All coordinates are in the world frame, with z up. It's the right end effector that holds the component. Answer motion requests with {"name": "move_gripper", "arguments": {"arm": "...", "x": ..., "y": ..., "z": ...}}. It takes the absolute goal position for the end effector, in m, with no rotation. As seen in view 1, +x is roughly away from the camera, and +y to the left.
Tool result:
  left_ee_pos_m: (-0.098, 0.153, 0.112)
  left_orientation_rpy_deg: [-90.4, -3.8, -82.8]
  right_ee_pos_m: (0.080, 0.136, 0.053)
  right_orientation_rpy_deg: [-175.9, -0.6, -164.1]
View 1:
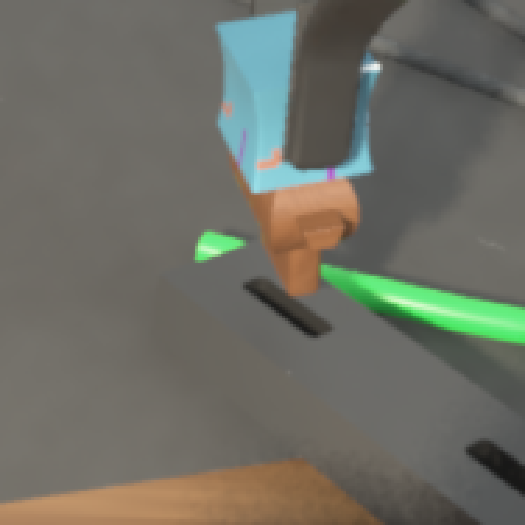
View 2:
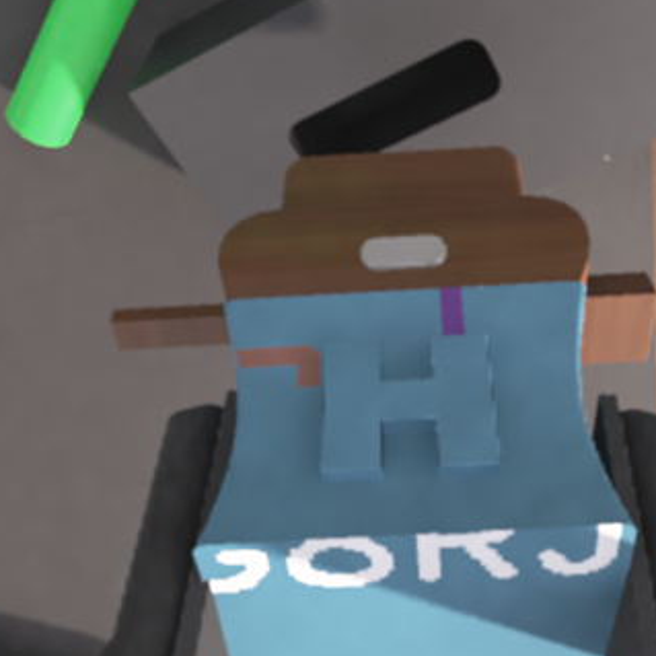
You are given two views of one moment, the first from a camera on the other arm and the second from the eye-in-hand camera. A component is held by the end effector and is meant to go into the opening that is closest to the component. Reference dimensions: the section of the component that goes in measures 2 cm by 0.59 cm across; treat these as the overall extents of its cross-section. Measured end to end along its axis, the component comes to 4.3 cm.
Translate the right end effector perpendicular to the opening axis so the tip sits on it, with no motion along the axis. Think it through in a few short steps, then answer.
Now at (0.080, 0.136, 0.053)
Move by (0.001, -0.001, 0.000)
x: 0.080 + 0.001 = 0.081
y: 0.136 - 0.001 = 0.135
z: 0.053 + 0.000 = 0.053
Final answer: {"name": "move_gripper", "arguments": {"arm": "right", "x": 0.081, "y": 0.135, "z": 0.053}}

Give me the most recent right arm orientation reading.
[-175.9, -0.6, -164.1]
